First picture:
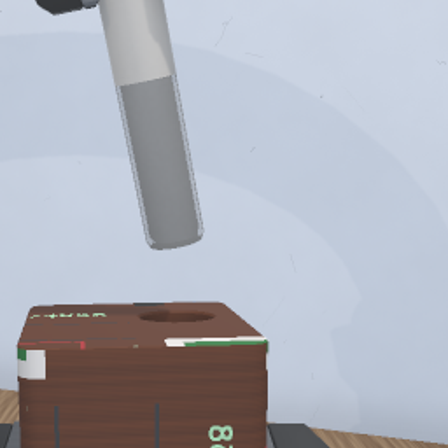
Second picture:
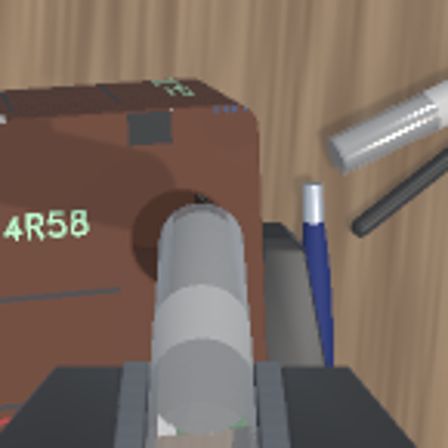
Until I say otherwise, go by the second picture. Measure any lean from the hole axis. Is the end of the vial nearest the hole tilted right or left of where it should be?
right

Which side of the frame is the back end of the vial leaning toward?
Left

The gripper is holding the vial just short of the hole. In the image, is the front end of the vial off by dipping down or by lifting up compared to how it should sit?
up

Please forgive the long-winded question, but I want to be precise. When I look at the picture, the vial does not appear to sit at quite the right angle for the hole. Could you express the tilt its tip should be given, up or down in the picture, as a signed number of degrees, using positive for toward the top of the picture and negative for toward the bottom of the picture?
-8°

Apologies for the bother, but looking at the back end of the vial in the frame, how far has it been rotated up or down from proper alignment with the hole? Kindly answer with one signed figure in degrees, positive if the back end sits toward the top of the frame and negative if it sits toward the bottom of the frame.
-8°

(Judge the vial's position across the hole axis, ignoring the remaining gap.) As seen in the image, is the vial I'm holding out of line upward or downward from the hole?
upward

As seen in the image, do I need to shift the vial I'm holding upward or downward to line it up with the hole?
downward
